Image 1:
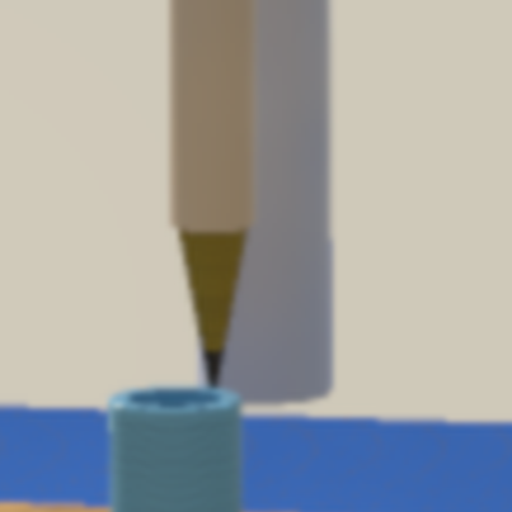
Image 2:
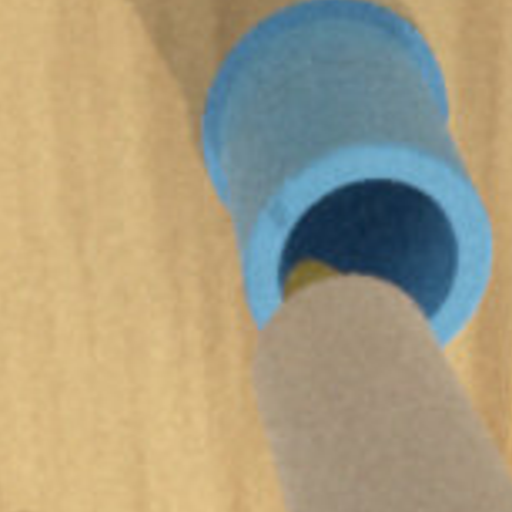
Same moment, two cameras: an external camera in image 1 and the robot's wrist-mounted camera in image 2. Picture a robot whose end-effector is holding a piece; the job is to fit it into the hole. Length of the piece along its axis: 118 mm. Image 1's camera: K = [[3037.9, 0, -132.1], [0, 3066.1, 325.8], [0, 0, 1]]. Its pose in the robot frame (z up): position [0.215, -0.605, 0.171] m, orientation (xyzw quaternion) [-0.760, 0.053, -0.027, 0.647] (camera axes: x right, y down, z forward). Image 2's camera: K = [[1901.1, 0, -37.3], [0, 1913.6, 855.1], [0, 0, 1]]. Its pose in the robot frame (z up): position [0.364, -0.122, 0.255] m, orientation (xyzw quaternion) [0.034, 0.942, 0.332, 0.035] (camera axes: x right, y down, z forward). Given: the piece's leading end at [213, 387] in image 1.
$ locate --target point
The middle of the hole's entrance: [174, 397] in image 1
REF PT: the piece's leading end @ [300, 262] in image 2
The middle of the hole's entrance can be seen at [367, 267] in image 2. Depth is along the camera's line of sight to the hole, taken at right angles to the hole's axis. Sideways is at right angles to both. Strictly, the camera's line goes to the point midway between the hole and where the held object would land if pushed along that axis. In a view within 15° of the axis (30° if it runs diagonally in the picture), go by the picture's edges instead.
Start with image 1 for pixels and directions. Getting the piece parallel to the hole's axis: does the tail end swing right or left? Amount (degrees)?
0°
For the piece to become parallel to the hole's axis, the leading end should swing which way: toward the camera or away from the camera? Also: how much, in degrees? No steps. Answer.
Toward, 6°
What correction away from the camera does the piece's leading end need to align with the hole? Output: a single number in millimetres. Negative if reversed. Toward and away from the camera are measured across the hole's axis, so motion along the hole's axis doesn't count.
0.3
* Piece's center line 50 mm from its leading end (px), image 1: [212, 129]
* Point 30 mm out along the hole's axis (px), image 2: [407, 397]
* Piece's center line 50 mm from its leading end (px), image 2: [372, 440]
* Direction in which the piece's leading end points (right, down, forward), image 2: [0.03, -0.54, 0.84]
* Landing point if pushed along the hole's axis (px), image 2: [298, 255]
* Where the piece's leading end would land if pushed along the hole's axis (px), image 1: [213, 397]
